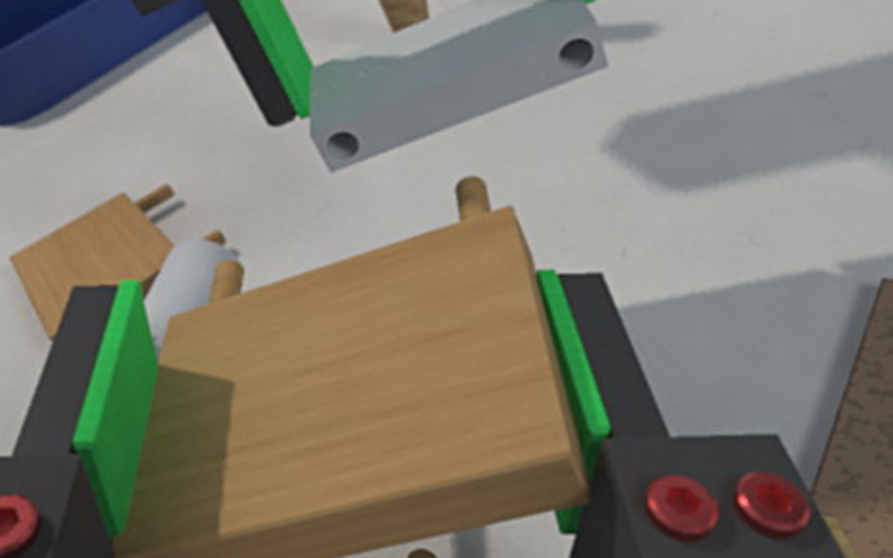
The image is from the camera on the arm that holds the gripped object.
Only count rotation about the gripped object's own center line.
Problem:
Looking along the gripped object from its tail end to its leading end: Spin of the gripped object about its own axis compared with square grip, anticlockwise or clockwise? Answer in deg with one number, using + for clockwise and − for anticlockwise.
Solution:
-23.5
